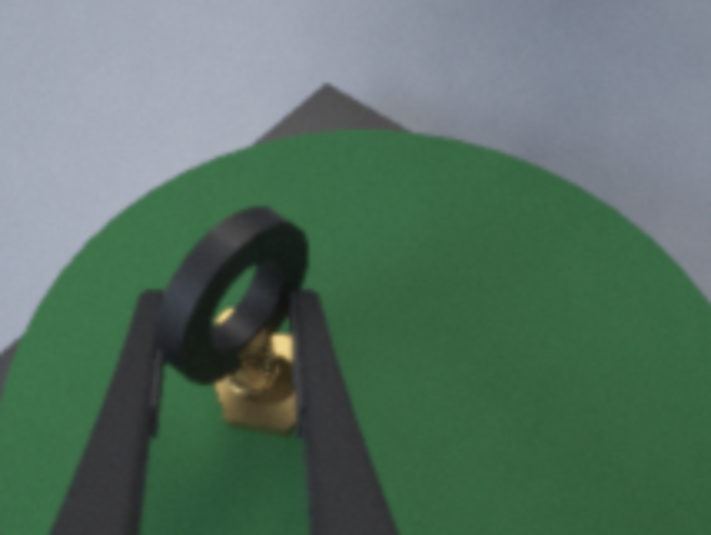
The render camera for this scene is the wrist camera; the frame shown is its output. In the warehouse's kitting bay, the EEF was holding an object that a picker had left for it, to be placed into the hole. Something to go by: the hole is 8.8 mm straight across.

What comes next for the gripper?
Tilt the object's tail end 3° right, pivoting on its bottom. Move the object 2.4 mm right. Then guide it straight in.
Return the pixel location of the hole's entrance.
(268, 378)
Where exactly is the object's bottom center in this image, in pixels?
(250, 370)
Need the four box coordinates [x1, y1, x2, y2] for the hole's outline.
[238, 352, 299, 405]
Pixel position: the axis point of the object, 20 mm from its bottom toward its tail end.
(233, 290)
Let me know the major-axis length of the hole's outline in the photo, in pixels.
61 px
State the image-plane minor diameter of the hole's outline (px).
53 px
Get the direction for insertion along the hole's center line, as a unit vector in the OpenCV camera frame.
[0.06, 0.64, 0.76]
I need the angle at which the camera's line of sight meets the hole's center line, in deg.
30°
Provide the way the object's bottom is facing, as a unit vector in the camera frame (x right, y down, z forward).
[0.12, 0.64, 0.76]
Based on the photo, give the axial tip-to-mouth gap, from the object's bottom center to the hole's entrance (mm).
2.2 mm
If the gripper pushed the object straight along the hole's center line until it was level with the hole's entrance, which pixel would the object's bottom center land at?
(251, 378)
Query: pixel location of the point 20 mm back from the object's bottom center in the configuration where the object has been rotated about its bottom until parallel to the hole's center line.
(242, 290)
